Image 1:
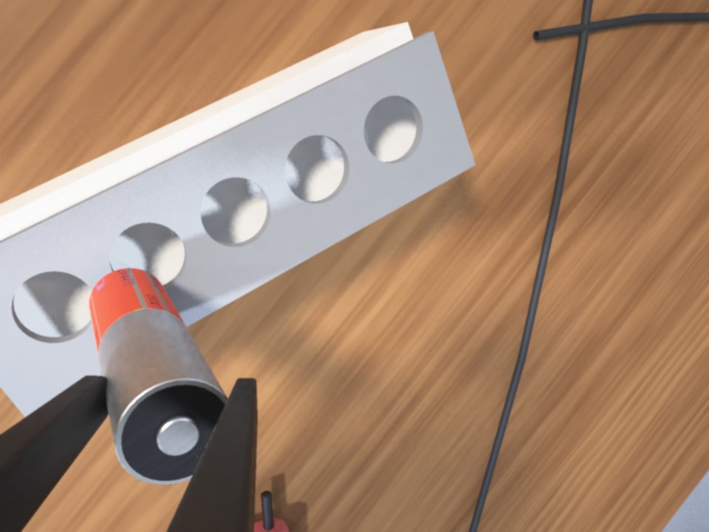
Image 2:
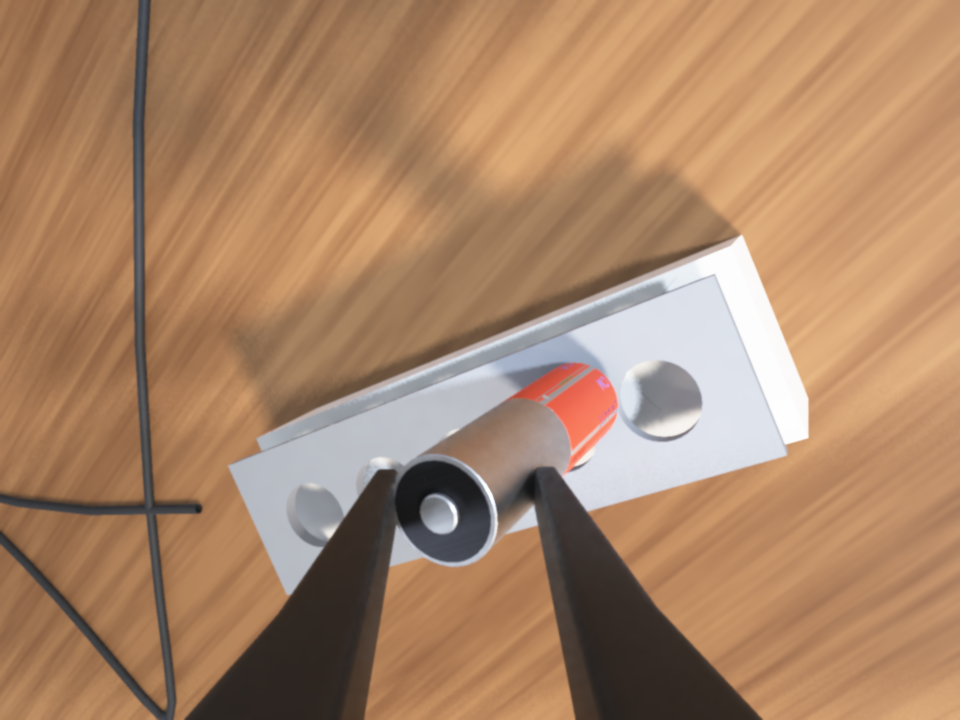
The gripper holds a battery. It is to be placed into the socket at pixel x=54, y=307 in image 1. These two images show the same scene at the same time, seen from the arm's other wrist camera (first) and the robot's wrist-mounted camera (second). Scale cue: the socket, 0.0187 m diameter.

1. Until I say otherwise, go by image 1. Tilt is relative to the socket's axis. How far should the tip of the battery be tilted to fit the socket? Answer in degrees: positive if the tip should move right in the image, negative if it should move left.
+4°
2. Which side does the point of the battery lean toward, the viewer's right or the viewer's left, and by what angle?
The viewer's left, 4°
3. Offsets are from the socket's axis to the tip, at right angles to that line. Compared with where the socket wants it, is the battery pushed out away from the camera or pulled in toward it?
Pulled in
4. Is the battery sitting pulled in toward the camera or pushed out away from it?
Pulled in toward the camera, 3 mm.
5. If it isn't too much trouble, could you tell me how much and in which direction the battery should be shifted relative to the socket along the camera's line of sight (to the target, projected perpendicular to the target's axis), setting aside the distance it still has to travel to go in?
3 mm away from the camera
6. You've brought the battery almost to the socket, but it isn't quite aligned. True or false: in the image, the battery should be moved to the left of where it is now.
True
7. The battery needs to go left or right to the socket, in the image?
Left
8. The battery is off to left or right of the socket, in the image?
Right
